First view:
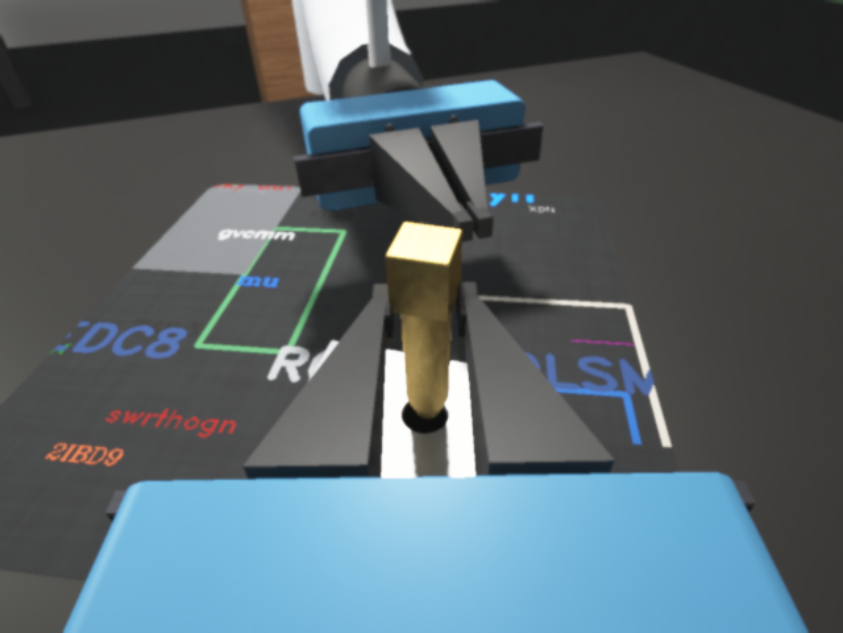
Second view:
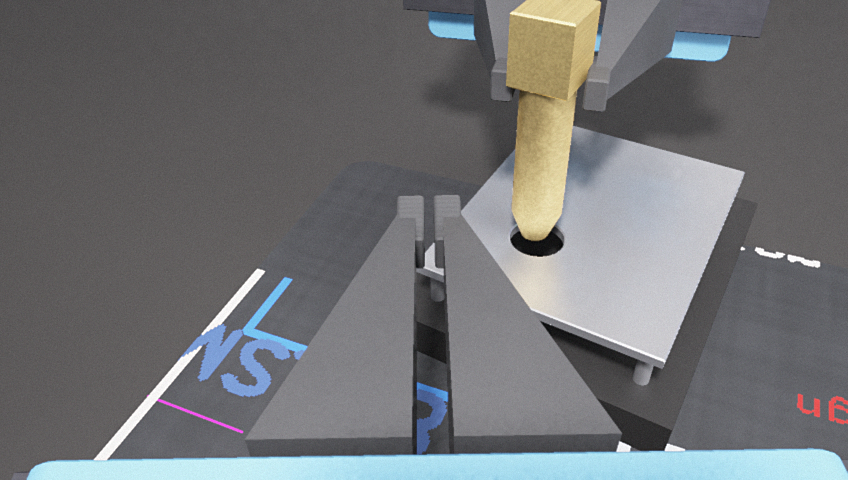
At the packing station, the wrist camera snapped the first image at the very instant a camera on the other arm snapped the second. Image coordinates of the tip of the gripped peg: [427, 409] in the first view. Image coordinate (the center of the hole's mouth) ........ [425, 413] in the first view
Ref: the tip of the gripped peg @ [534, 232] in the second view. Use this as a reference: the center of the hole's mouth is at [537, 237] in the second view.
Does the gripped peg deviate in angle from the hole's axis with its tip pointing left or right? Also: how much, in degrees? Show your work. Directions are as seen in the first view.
Tip at [427, 409]
50 mm back along its center line: [426, 315]
If it were straight, that would be at [425, 312]
The difference has a component of 1.0 px right
At about 2.98 px/mm, that's 1.0 / 2.98 = 0.3 mm
Its back end leans asin(0.3 / 50) = 0° that way
=> 0°

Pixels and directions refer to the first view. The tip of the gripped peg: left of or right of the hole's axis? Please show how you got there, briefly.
Tip at [427, 409], hole at [425, 413]
Gap along the axis ≈ 2.3 mm
Pushed straight in, it lands at [428, 413]
Its miss has a component of 2.9 px right
Scale that way ≈ 2.5 px/mm
Offset = 2.9 / 2.5 = 1.2 mm
=> Right

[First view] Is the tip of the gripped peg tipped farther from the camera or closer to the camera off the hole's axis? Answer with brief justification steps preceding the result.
Tip at [427, 409]
50 mm back along its center line: [426, 315]
If it were straight, that would be at [425, 312]
The difference has a component of 3.1 px closer to the camera
At about 1.9 px/mm, that's 3.1 / 1.9 = 1.6 mm
Its back end leans asin(1.6 / 50) = 2° that way, so its tip points farther from the camera
=> Farther
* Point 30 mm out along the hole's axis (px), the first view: [423, 360]
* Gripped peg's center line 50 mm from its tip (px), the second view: [546, 101]
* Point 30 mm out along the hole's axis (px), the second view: [544, 166]
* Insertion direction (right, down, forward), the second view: [0.03, 0.75, 0.66]
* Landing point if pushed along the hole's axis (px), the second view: [533, 237]
